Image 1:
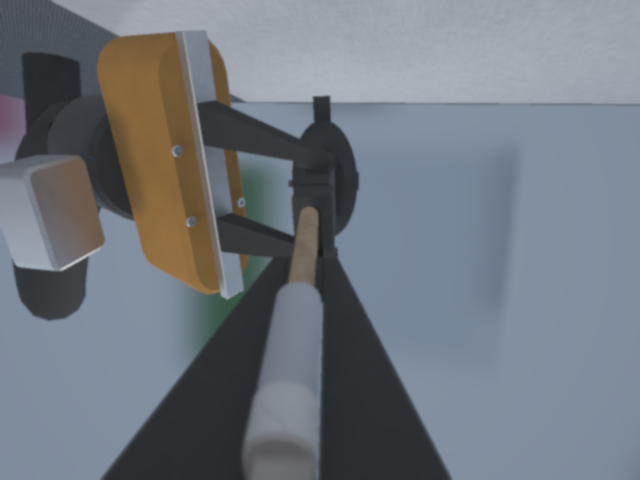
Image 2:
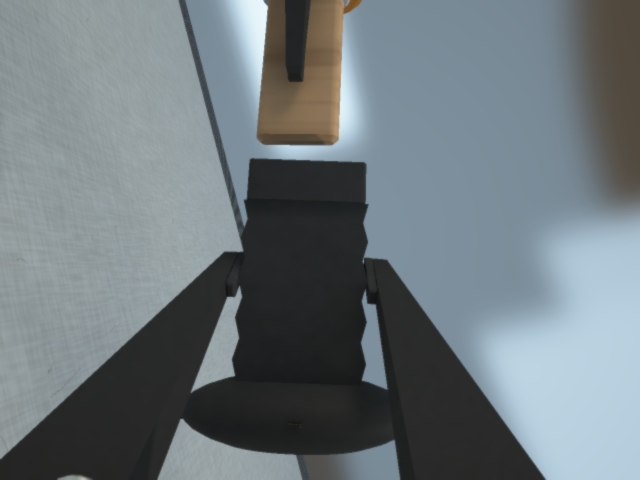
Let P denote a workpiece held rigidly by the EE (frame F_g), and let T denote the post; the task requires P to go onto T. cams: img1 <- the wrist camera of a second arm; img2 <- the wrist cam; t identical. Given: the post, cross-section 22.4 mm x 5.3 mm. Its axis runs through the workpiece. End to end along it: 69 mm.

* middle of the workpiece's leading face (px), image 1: (313,239)
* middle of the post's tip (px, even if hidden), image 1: (308,239)
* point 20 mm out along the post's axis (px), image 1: (311,214)
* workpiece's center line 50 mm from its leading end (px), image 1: (323,190)
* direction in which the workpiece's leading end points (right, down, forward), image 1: [-0.07, 0.43, -0.90]
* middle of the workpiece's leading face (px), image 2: (308,168)
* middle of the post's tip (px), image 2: (297,143)
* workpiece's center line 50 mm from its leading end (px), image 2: (299,361)
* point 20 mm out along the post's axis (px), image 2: (292,214)
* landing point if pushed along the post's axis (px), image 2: (309,145)
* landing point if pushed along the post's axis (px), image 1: (312,249)

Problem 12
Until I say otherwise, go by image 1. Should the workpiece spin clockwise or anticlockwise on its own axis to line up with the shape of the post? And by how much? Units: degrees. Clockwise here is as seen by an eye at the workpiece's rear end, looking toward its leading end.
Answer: anticlockwise, 3.8°

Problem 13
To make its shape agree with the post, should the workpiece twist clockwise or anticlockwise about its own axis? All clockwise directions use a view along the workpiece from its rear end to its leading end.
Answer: anticlockwise

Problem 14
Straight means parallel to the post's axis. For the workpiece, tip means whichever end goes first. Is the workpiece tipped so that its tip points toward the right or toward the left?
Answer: Its tip points toward the left.

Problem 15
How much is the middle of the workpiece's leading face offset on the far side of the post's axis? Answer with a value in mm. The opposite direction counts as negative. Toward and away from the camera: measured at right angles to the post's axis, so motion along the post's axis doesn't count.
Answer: +3.2

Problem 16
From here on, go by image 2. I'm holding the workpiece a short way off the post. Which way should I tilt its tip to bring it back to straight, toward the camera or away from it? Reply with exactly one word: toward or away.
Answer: away

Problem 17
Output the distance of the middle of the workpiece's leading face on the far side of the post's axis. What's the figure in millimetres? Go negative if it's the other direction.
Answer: +0.8

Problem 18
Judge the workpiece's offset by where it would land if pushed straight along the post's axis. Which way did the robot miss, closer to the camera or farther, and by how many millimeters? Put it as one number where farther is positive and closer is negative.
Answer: +0.8 mm
